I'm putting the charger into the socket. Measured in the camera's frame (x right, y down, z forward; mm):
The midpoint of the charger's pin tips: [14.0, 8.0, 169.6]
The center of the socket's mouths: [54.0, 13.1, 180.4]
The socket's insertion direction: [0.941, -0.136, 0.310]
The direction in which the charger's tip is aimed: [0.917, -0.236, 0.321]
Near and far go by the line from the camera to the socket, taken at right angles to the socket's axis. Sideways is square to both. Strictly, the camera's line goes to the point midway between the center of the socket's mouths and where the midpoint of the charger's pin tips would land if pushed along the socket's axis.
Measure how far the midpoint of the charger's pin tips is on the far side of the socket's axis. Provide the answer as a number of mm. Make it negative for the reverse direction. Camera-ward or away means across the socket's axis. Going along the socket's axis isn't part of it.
+0.8

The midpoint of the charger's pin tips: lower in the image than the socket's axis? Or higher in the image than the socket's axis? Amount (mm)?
Higher, 10.8 mm

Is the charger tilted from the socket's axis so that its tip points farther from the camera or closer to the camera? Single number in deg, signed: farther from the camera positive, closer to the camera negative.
0

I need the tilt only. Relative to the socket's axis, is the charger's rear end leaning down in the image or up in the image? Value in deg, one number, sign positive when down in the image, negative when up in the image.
+6
